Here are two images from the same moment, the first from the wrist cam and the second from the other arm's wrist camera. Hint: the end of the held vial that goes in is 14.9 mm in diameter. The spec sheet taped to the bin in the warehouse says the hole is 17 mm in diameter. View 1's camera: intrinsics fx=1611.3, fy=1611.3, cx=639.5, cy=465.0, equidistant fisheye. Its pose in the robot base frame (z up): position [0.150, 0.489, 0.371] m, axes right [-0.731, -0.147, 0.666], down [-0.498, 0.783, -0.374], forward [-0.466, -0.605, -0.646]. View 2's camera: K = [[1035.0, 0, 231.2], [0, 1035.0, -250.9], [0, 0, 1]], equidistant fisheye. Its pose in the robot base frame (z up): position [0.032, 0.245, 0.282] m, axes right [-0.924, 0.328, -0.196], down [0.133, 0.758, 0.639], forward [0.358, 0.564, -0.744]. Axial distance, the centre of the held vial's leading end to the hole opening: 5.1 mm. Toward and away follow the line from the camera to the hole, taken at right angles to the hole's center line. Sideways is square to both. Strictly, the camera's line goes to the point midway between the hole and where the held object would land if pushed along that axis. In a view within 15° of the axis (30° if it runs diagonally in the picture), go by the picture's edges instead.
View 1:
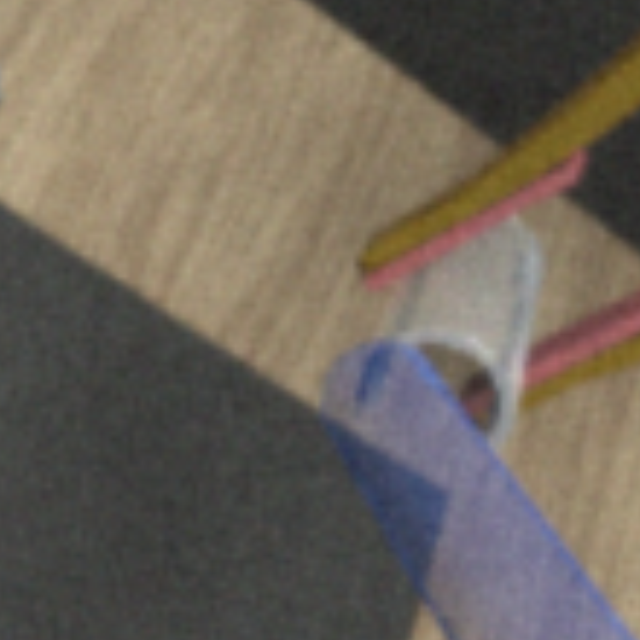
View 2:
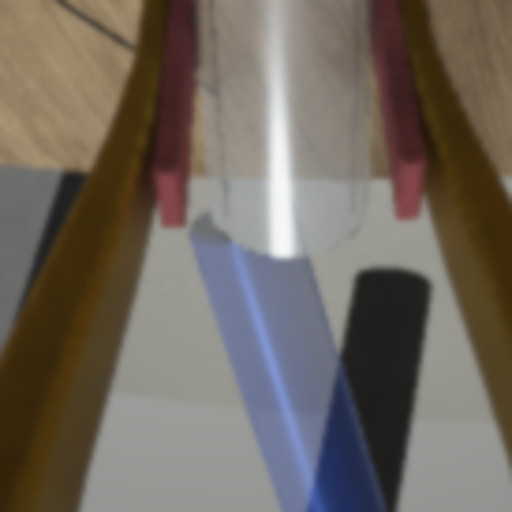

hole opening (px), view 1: (435, 403)
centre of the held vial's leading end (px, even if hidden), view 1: (375, 392)
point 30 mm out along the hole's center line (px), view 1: (400, 523)
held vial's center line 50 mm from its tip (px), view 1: (511, 600)
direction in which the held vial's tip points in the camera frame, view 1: [-0.40, -0.45, 0.80]
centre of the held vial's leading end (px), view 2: (239, 214)
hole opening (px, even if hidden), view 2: (289, 204)
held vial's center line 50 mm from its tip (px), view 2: (327, 490)
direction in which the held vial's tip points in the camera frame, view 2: [-0.27, -0.96, 0.07]
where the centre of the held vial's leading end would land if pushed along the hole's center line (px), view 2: (238, 187)
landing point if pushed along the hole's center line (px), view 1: (381, 375)
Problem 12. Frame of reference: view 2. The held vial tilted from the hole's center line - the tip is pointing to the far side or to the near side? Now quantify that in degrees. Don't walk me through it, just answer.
far side, 22°
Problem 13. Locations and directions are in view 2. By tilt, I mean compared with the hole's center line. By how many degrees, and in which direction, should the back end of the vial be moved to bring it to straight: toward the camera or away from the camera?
22°, away from the camera
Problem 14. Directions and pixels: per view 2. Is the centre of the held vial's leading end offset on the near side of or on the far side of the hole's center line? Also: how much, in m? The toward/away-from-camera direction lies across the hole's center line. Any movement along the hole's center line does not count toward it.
far side, 0.004 m
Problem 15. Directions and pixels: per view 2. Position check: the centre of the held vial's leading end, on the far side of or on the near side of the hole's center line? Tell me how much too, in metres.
far side, 0.004 m
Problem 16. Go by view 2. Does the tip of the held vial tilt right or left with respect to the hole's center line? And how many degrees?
left, 13°
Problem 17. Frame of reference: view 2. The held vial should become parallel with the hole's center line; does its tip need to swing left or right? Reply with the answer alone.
right
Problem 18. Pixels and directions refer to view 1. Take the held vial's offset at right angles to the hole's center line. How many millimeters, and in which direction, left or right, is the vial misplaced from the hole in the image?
8 mm, left
